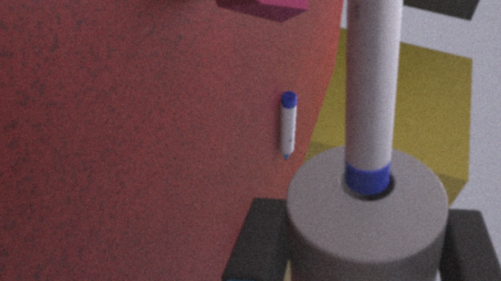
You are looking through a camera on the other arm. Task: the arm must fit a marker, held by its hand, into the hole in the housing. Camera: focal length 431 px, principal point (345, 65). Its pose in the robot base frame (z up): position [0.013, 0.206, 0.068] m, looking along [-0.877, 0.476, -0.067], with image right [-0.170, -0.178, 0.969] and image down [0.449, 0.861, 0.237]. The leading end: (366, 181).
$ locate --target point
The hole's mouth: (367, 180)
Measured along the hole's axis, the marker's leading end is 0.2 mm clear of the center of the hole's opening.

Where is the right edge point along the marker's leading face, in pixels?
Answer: (385, 182)

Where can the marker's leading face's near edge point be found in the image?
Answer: (365, 194)

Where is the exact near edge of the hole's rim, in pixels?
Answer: (366, 200)

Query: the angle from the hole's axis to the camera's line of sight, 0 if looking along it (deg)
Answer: 48°

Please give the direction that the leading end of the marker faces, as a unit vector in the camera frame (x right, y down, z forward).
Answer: [-0.01, 0.89, 0.46]

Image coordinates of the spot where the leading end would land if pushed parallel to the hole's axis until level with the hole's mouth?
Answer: (366, 181)

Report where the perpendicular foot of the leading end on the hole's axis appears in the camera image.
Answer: (367, 179)

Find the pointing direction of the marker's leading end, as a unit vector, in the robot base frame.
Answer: [0.00, 0.99, 0.17]

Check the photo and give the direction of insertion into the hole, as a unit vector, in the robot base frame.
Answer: [0.00, 0.99, 0.16]

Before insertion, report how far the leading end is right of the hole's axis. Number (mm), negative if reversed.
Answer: -0.2
